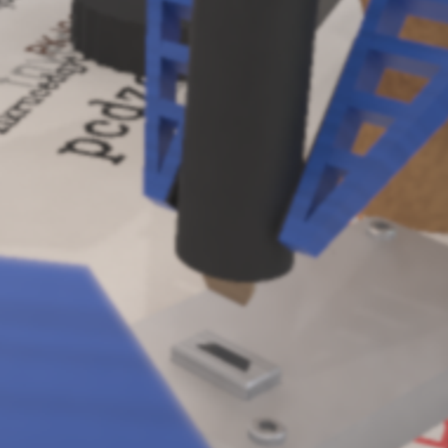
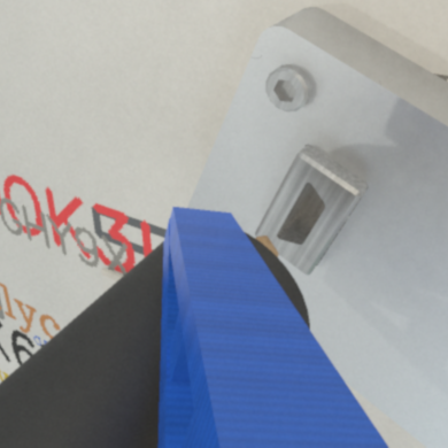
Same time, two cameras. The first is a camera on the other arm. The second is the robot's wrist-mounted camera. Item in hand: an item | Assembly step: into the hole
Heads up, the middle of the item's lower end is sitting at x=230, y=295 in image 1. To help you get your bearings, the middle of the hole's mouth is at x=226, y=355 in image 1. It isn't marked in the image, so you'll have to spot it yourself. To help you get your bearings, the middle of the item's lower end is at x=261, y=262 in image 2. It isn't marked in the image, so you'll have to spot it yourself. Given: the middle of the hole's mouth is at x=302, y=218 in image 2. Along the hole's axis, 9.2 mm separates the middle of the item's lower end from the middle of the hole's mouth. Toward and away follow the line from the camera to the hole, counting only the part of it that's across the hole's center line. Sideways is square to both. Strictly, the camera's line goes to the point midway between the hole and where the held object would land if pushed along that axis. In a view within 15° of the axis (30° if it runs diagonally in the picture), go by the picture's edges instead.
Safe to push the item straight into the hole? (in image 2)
Yes. It's lined up and straight, so push it straight in.
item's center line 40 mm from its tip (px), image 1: x=253, y=17
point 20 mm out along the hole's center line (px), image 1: x=237, y=223
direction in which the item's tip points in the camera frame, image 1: [-0.04, 0.96, 0.29]
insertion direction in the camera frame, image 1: [-0.04, 0.96, 0.29]
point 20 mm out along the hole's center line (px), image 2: x=201, y=333
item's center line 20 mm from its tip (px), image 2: x=131, y=411
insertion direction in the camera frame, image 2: [0.55, -0.35, 0.76]
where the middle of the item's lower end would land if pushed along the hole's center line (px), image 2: x=302, y=217
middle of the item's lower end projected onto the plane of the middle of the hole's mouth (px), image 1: x=225, y=355
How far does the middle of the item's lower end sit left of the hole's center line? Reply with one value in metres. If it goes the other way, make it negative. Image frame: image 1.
0.0001
